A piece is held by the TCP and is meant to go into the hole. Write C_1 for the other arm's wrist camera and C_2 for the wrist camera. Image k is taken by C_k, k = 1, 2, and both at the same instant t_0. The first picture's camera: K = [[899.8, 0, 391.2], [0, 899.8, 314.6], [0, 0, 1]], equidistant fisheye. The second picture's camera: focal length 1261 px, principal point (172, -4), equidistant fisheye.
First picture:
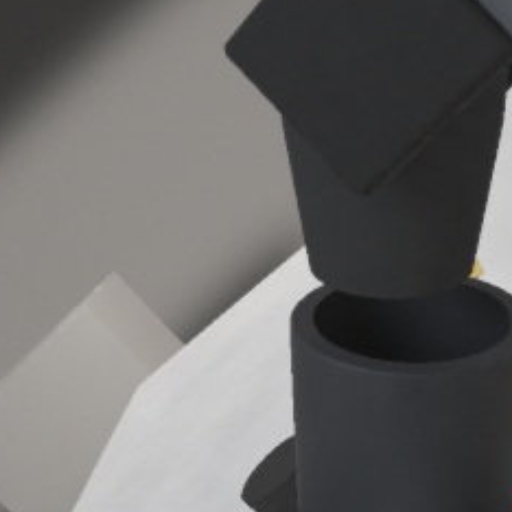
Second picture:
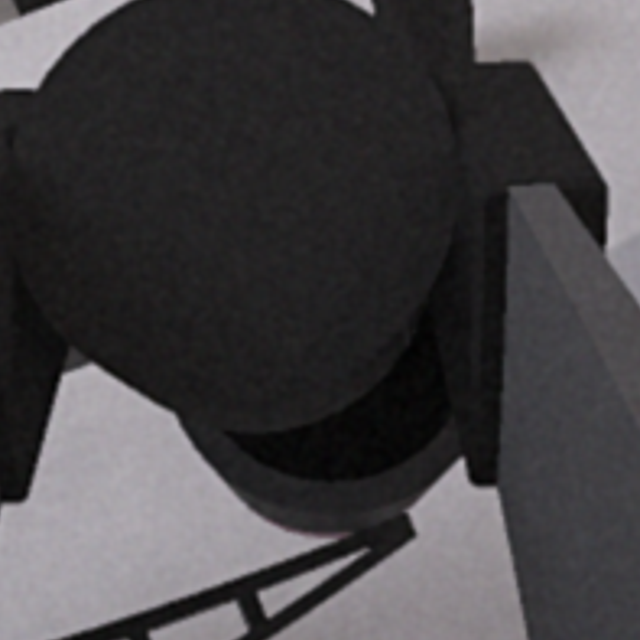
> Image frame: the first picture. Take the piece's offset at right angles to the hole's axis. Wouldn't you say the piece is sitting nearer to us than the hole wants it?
Yes
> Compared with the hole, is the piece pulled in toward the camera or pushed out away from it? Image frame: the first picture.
Pulled in
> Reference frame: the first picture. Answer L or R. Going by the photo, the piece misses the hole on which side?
L
